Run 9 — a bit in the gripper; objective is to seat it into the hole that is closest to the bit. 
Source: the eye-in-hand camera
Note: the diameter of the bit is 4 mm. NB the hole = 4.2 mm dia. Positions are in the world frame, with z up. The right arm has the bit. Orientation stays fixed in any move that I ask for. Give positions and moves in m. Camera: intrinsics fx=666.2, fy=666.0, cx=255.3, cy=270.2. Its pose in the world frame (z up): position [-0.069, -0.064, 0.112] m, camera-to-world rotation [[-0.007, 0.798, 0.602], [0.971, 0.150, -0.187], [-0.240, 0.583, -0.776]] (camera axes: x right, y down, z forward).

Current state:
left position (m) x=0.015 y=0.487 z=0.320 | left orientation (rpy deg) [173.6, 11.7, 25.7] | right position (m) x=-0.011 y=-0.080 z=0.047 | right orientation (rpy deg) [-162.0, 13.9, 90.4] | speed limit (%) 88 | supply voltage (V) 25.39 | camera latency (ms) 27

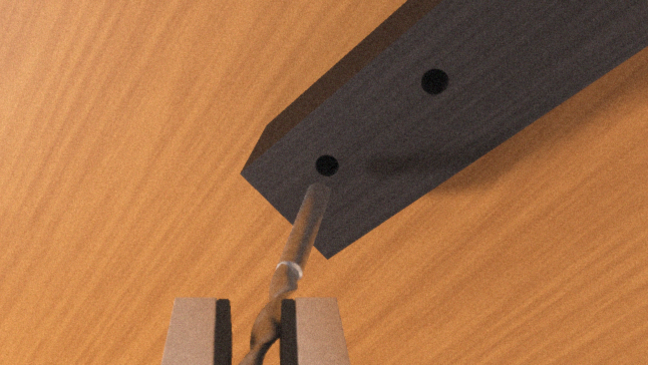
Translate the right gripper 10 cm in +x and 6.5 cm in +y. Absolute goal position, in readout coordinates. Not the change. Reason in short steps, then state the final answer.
Now at x=-0.011 y=-0.080 z=0.047
Move by x=0.100 y=0.065 z=0.000
x: -0.011 + 0.100 = 0.089
y: -0.080 + 0.065 = -0.015
z: 0.047 + 0.000 = 0.047
So: x=0.089 y=-0.015 z=0.047
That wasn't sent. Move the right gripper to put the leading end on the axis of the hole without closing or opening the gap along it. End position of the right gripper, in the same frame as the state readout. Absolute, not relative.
x=-0.013 y=-0.080 z=0.047
